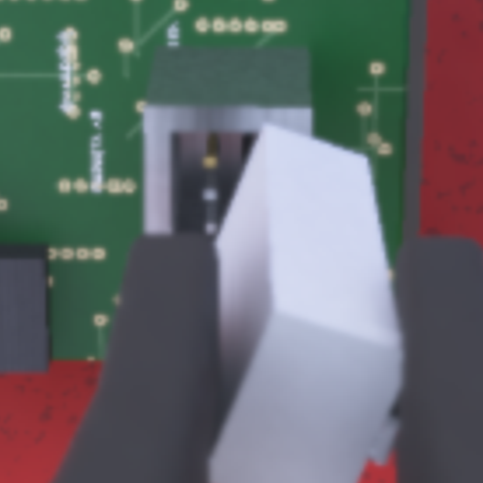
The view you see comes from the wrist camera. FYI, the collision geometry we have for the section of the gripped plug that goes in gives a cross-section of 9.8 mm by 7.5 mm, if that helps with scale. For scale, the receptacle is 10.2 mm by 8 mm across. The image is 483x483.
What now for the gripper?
Turn the gripped plug 20° counterclockwise, as seen from its rear end. Move the gripped plug 4.4 mm left. Then push it straight in.
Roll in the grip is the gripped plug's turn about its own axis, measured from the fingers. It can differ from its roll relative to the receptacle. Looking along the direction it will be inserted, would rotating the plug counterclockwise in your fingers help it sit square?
Yes
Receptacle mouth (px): (227, 199)
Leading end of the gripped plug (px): (290, 199)
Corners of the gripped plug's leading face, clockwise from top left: (264, 121), (366, 155), (315, 276), (215, 243)
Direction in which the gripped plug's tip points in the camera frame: [-0.04, -0.32, 0.95]
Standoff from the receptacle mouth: 0.3 mm
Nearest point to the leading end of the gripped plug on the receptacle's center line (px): (227, 200)
